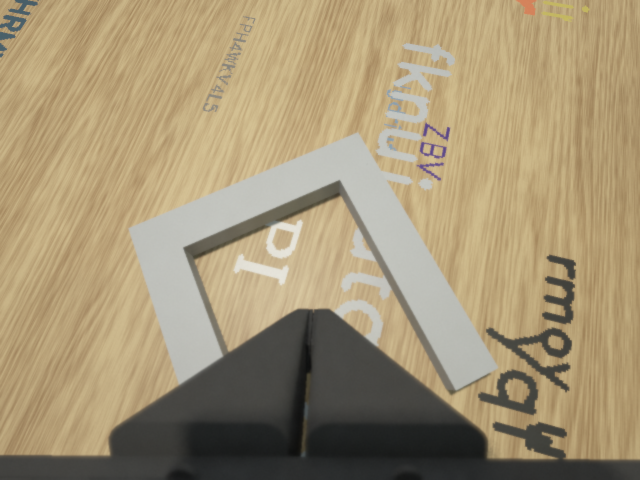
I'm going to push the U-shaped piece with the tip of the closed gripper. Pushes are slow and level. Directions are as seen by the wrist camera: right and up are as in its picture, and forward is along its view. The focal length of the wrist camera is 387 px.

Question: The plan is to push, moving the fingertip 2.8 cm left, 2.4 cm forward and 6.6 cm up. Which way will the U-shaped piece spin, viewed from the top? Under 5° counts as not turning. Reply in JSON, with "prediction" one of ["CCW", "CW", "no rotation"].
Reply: {"prediction": "no rotation"}
